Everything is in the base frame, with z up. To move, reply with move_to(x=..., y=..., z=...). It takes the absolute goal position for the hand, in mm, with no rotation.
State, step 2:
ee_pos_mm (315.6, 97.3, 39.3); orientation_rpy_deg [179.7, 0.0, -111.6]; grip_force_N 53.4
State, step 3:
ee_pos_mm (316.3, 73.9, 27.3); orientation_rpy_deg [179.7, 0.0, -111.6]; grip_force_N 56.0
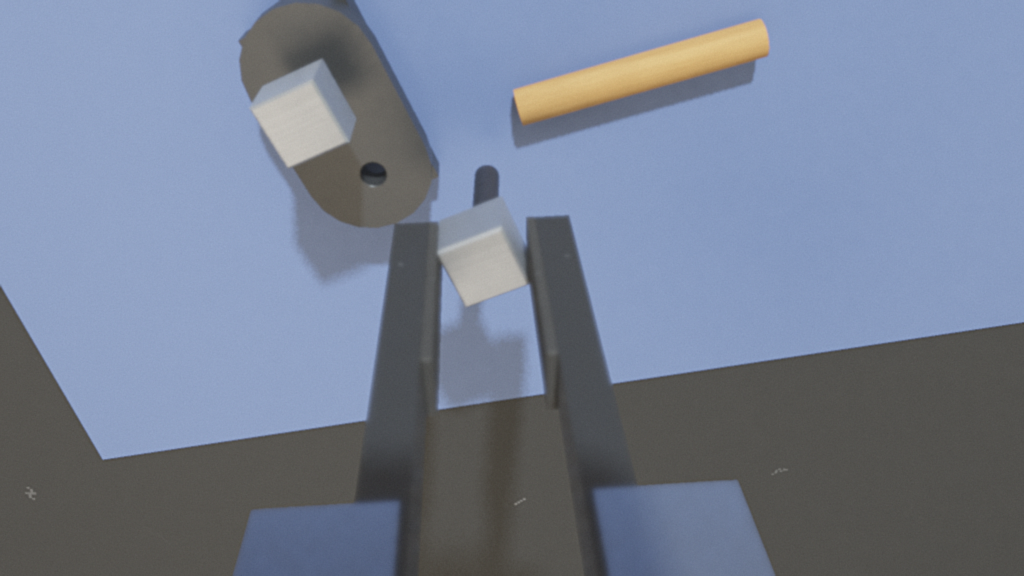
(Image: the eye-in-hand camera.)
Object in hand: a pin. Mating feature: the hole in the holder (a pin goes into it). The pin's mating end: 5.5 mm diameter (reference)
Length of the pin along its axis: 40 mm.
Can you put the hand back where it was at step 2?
move_to(x=315.6, y=97.3, z=39.3)
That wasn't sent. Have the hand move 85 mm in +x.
move_to(x=401.3, y=73.9, z=27.3)
